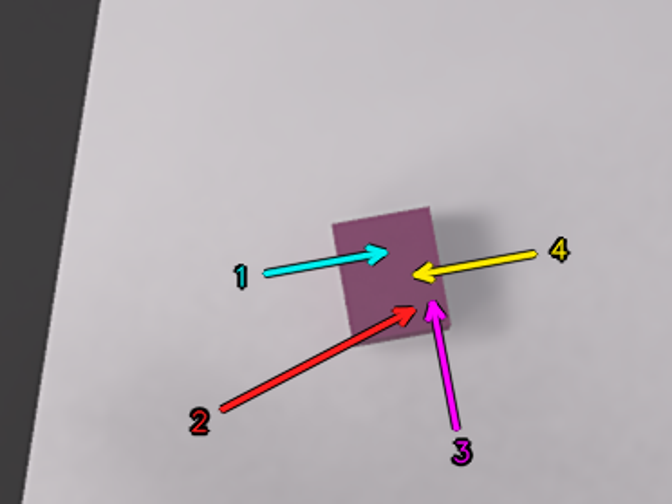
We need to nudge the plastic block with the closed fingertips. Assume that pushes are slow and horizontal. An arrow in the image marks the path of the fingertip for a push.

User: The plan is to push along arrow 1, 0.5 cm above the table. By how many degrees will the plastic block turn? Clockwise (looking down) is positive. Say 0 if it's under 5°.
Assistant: 24
